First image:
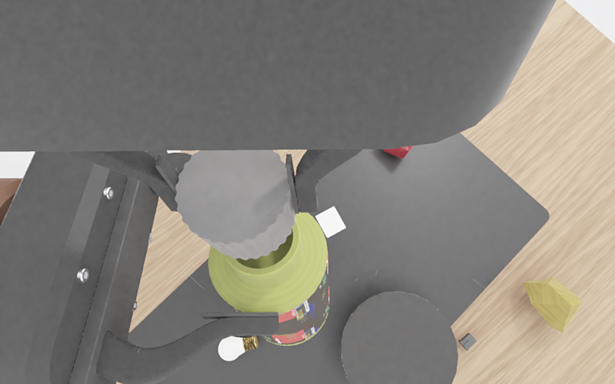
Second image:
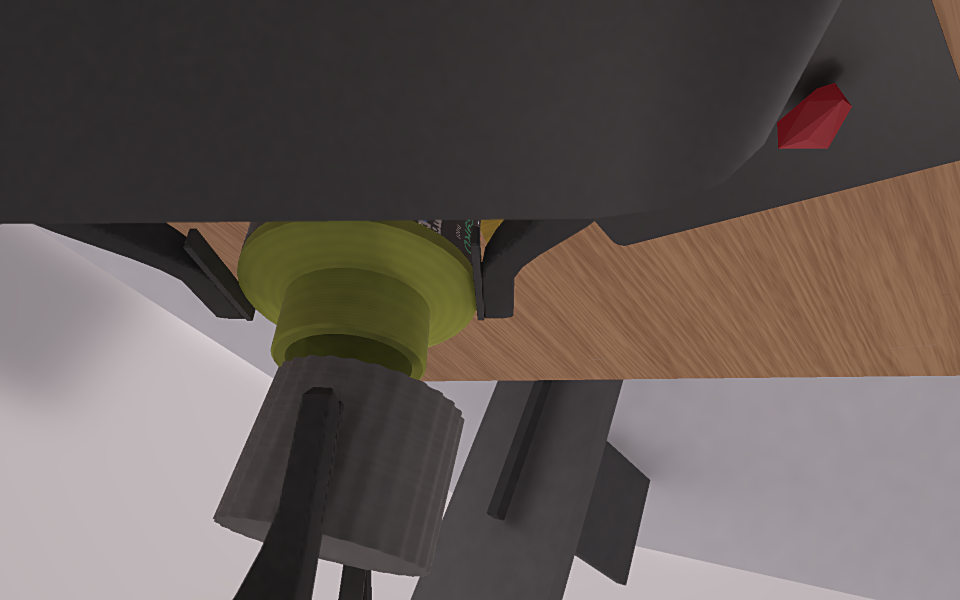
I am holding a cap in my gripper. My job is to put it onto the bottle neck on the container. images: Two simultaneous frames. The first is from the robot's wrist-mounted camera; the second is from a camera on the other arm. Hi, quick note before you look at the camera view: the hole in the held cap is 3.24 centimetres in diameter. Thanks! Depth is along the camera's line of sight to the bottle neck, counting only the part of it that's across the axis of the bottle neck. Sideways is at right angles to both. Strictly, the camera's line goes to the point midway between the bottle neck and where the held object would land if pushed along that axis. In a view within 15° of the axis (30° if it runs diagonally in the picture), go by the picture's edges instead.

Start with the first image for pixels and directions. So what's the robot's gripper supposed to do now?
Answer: Tilt the cap's back end 4° right and 10° away from the camera, pivoting on its leading end. Move the cap 7 mm toward the camera. Then slide it straight on.

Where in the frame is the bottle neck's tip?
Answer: (260, 237)

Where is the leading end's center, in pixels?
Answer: (249, 212)

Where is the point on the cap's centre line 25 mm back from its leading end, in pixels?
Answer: (233, 189)

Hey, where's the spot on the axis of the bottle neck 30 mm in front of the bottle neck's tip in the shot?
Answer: (245, 200)

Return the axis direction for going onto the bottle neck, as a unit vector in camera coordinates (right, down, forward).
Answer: [0.06, 0.51, 0.86]

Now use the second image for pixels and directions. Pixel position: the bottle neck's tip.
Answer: (349, 365)

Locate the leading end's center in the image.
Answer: (371, 401)

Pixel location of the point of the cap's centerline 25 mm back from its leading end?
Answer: (327, 537)

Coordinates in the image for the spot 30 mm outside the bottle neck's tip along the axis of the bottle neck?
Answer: (324, 516)

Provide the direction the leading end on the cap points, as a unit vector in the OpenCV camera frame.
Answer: [0.20, -0.83, 0.53]

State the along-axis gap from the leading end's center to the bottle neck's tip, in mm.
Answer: 9 mm

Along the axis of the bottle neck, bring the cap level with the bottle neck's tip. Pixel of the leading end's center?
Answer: (377, 358)

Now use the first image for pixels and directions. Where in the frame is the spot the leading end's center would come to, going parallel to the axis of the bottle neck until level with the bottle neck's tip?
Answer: (253, 223)
